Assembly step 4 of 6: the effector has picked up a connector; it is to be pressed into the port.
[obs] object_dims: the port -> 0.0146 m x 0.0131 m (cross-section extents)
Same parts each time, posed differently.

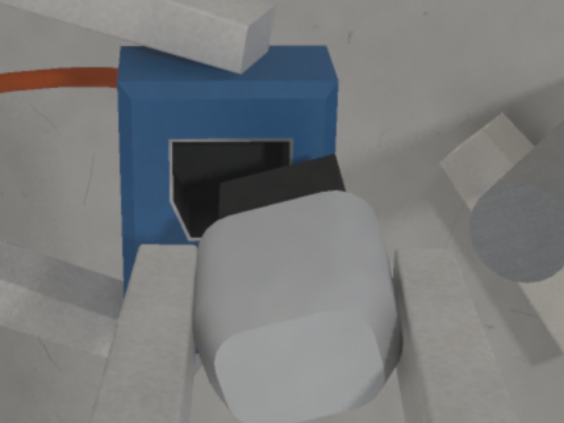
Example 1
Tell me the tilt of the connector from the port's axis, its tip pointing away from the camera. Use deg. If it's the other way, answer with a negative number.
-2.6
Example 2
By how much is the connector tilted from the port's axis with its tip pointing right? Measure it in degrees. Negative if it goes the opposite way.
3.7
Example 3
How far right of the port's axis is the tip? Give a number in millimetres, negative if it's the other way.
6.9
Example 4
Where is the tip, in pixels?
[291, 213]
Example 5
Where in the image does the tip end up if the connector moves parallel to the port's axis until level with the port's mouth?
[286, 186]

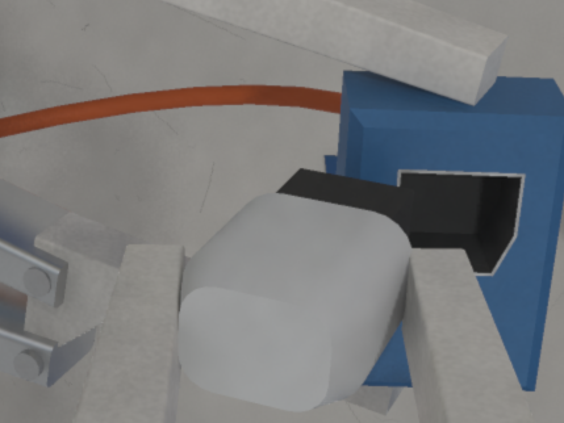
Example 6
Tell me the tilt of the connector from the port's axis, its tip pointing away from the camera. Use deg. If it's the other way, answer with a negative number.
7.3
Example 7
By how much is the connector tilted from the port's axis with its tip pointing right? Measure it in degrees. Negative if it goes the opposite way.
19.3
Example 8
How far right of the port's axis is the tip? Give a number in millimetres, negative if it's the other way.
-12.2
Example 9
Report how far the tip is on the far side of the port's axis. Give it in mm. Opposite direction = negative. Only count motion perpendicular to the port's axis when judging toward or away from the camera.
-4.0
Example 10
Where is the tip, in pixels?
[352, 226]
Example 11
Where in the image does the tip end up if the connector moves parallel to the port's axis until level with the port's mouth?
[351, 217]

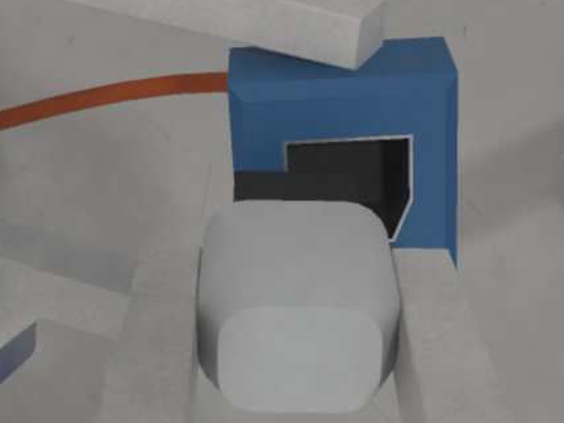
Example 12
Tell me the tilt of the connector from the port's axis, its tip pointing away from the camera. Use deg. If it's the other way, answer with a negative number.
0.0
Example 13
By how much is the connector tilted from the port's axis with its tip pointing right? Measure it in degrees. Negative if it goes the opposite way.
0.0
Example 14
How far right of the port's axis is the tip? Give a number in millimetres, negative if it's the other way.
-7.2
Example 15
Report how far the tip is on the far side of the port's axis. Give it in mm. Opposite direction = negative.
2.4
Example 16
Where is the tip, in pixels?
[292, 219]
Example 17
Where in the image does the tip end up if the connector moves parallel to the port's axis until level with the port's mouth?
[292, 215]

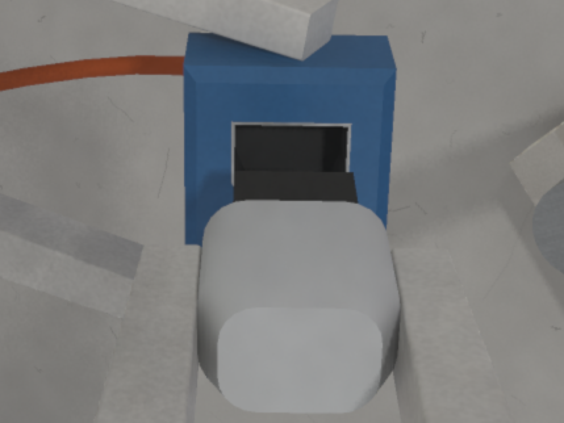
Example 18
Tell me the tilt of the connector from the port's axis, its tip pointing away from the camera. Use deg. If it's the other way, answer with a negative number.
0.0
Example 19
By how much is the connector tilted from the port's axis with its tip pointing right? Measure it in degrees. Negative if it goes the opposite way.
0.0
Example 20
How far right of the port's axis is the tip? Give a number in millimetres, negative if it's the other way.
0.0
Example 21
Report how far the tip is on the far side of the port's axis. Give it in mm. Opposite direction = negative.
0.0
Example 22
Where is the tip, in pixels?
[292, 219]
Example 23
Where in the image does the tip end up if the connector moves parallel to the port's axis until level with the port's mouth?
[290, 172]
